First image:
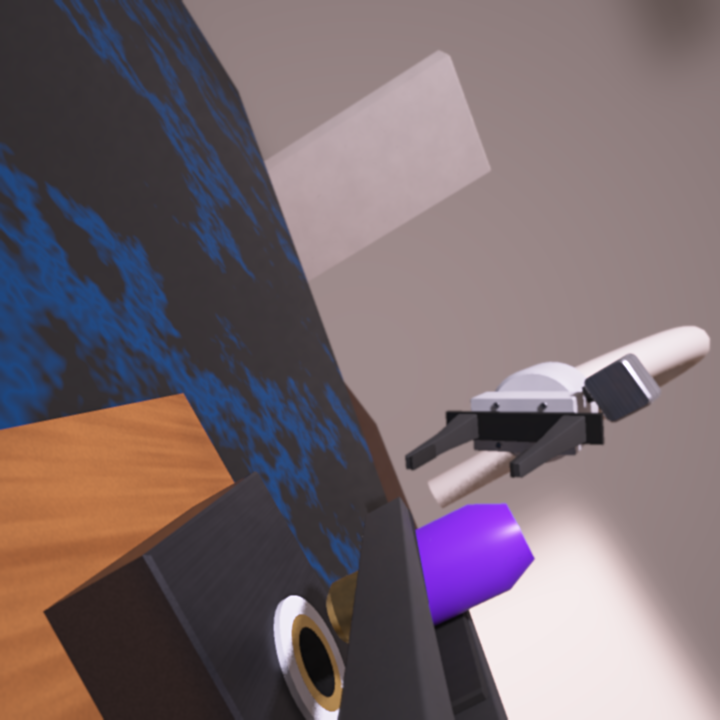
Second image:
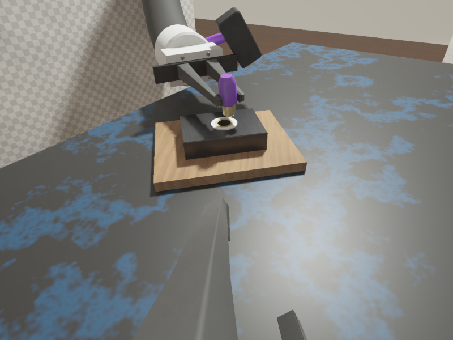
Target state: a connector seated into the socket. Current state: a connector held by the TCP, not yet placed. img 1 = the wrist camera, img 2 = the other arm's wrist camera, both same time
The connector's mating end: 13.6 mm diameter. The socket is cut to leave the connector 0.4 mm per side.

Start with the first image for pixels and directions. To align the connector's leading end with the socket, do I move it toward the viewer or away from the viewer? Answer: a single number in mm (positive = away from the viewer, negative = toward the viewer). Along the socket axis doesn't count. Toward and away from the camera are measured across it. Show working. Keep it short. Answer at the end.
The first image: tip at (337, 618), socket at (317, 661)
The second image: tip at (229, 114), socket at (224, 122)
Let g be the gap along the axis, d the offset away from the first image's camera, and s the offset downward in the first image
s ≈ -5.5 mm
In the first image it looks 6.9 mm out along the axis: 0.92 g + 0.38 d + 0.01 s = 6.9
In the second image it looks 8.0 mm out along the axis: 0.89 g - 0.45 d + 0.09 s = 8.0
Solving: g = 8.5 mm, d = -2.2 mm
Answer: 2.2

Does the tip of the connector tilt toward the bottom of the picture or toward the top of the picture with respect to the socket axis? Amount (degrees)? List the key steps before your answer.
Tip at (337, 618)
30 mm back along its center line: (468, 555)
If it were straight, that would be at (465, 551)
The difference has a component of 5.5 px toward the bottom of the picture
At about 5.29 px/mm, that's 5.5 / 5.29 = 1.0 mm
Its tail end leans asin(1.0 / 30) = 2° that way, so its tip points toward the top of the picture
Answer: up, 2°

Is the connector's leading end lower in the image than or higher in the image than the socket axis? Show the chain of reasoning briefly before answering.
Tip at (337, 618), socket at (317, 661)
Gap along the axis ≈ 8.4 mm
Pushed straight in, it lands at (302, 636)
Its miss has a component of 28.5 px toward the top of the picture
Scale that way ≈ 5.17 px/mm
Offset = 28.5 / 5.17 = 5.5 mm
Answer: higher
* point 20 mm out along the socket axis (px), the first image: (400, 617)
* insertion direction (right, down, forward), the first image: [-0.86, 0.50, 0.11]
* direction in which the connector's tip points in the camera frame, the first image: [-0.88, 0.46, 0.10]
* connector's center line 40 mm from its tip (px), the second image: (226, 77)
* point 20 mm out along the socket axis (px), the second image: (223, 105)
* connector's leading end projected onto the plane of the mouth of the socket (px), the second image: (229, 122)

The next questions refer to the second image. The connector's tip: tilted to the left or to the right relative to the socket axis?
right
